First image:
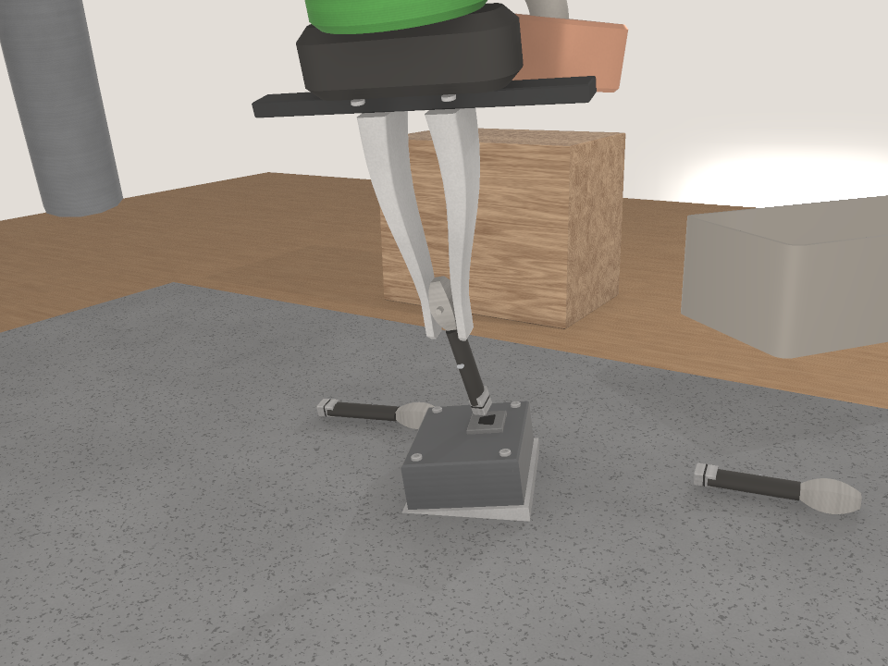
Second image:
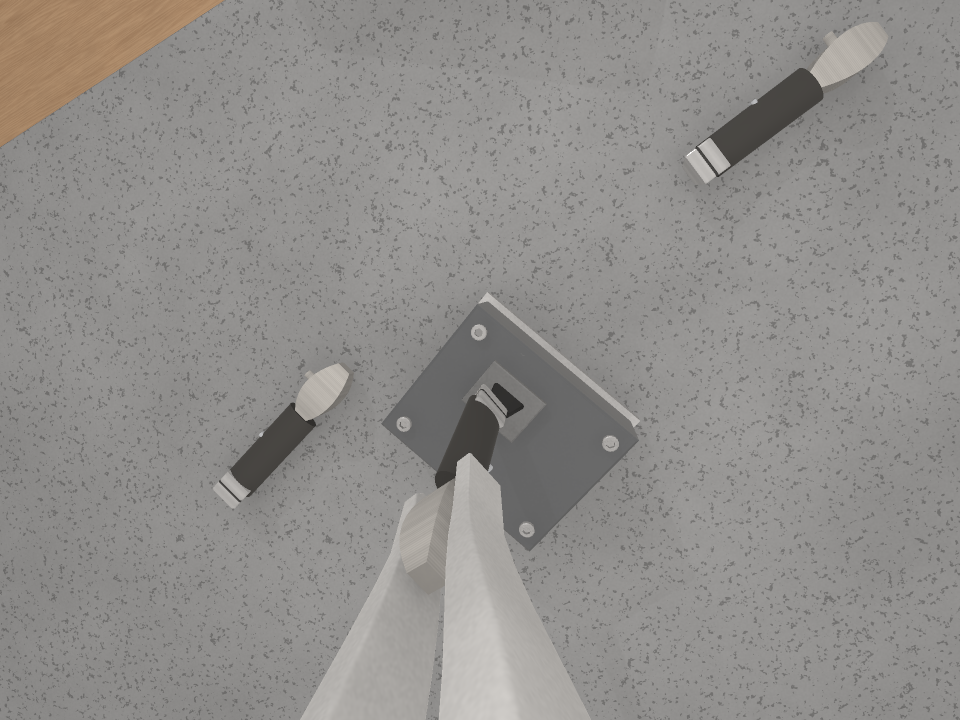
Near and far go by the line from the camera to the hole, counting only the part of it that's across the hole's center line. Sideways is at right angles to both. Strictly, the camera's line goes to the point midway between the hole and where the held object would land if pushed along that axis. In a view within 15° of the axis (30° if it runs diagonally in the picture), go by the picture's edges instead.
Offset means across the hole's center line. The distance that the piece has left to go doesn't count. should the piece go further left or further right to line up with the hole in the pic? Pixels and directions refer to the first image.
further right

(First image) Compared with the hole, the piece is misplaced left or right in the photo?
Left

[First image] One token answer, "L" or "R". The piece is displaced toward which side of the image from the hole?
L

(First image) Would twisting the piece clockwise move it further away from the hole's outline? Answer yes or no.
Yes

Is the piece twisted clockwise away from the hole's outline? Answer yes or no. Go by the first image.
Yes

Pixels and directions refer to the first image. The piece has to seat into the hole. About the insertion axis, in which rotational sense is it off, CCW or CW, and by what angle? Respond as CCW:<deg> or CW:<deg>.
CW:13

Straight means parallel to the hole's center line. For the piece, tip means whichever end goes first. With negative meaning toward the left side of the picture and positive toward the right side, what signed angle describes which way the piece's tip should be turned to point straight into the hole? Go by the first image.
-10°

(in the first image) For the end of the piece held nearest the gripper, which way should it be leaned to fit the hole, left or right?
right

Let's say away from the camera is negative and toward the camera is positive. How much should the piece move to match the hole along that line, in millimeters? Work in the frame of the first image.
+3.6 mm

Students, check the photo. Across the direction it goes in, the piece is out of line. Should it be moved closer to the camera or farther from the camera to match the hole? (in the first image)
Closer

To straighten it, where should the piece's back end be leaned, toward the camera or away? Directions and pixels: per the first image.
It should be leaned away from the camera.
